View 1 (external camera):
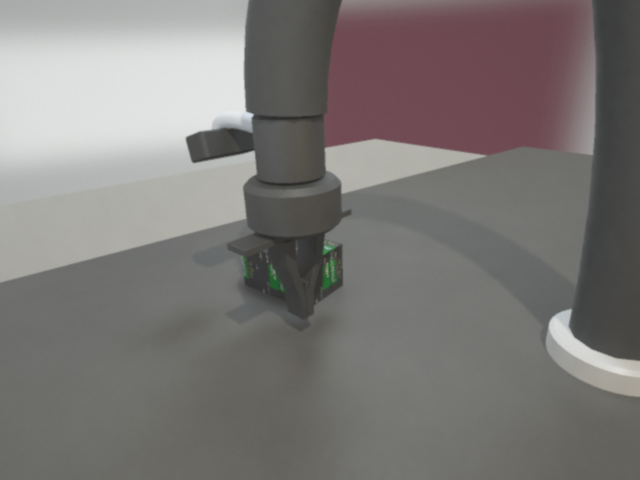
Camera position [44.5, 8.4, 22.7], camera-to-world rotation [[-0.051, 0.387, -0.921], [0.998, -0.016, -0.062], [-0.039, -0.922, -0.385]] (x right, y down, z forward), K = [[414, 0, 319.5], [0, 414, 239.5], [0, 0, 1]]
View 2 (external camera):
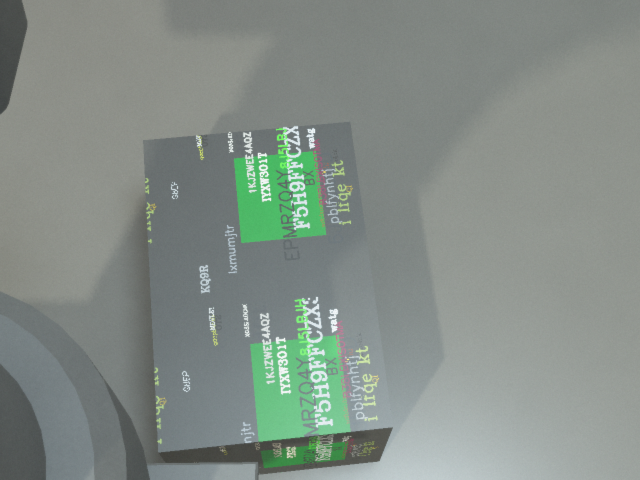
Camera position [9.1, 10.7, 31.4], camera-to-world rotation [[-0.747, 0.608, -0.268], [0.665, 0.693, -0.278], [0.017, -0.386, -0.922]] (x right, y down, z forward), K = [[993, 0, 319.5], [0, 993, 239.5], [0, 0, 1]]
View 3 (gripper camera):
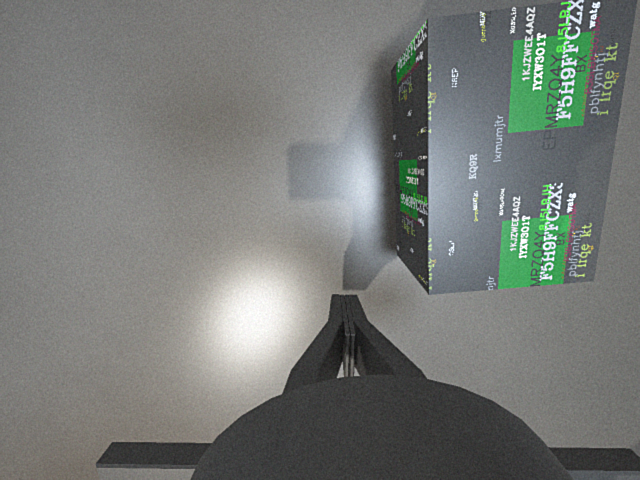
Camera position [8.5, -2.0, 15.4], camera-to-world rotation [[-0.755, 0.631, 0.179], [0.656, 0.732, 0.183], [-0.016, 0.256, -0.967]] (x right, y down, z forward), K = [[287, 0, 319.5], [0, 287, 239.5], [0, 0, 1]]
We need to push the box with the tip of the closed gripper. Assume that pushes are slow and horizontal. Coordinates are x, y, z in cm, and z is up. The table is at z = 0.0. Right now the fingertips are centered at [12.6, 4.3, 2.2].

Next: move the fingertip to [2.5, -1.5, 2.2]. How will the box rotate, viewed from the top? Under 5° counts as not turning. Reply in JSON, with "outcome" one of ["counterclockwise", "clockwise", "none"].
{"outcome": "clockwise"}

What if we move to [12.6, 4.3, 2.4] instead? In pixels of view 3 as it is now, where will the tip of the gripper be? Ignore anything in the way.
[344, 315]

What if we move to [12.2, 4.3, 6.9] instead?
[360, 373]

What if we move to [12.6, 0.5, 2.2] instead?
[294, 260]

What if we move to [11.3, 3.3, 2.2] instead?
[351, 284]

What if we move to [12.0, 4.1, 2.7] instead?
[351, 309]

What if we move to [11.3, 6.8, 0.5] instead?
[386, 315]
